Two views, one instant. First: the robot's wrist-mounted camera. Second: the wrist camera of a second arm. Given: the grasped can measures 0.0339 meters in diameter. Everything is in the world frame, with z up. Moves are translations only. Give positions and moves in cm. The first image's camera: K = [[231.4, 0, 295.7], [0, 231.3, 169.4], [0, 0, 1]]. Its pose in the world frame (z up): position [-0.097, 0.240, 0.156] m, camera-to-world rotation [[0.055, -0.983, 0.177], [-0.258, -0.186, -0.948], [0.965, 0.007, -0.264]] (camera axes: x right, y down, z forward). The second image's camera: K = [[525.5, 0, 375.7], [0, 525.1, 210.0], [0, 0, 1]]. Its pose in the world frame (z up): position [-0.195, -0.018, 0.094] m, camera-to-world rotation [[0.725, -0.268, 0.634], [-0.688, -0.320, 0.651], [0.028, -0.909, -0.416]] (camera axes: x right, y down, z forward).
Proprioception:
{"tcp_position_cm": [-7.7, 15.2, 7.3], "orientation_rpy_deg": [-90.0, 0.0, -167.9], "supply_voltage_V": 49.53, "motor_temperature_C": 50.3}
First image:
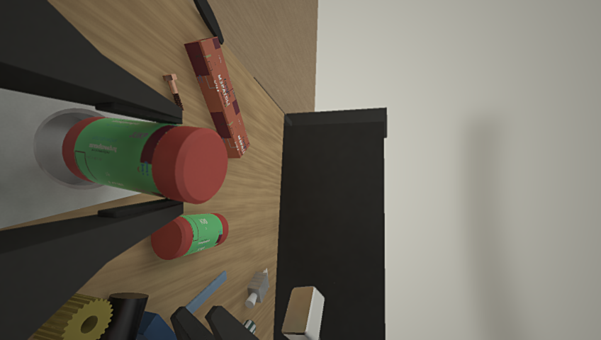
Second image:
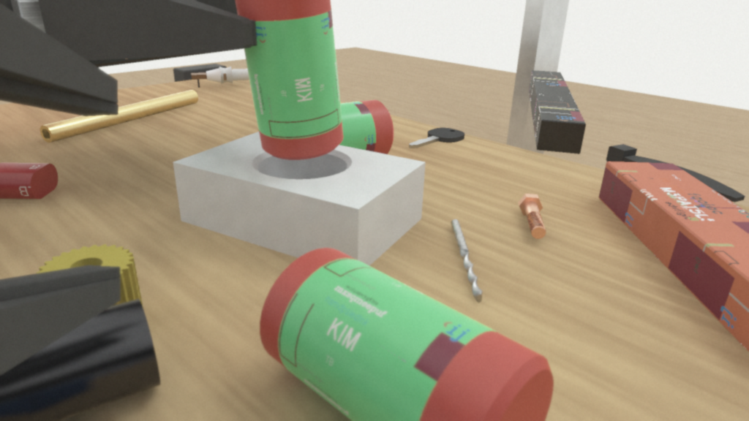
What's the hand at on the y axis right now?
15.2

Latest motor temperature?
50.3 C
